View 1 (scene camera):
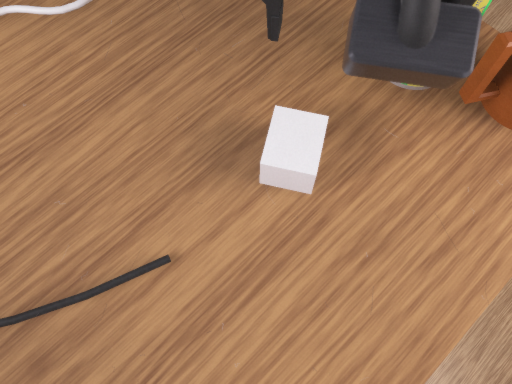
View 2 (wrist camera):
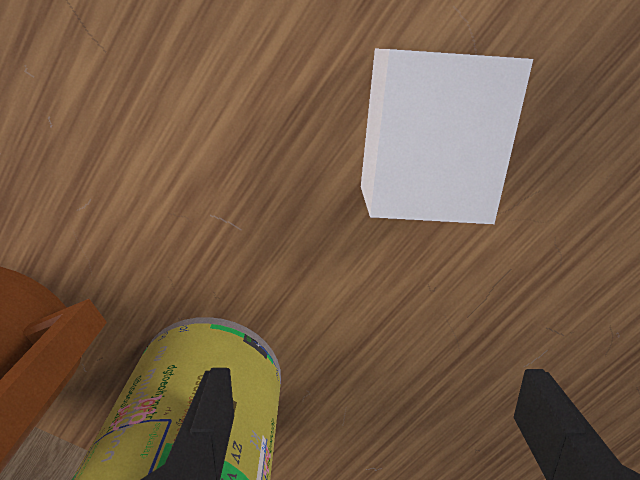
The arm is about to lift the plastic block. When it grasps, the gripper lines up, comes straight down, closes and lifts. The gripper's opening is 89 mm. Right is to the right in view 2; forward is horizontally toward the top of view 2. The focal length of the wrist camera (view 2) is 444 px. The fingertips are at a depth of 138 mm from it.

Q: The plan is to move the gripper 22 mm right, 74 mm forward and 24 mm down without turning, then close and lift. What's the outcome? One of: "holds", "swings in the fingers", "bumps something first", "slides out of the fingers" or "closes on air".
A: closes on air

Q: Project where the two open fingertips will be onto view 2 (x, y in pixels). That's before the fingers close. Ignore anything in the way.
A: (301, 137) and (602, 139)

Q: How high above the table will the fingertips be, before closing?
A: 37 mm

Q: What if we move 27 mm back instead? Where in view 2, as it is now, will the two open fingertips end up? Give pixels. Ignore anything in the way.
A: (239, 456) and (503, 456)

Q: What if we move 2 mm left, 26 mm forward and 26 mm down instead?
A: (235, 278) and (495, 279)
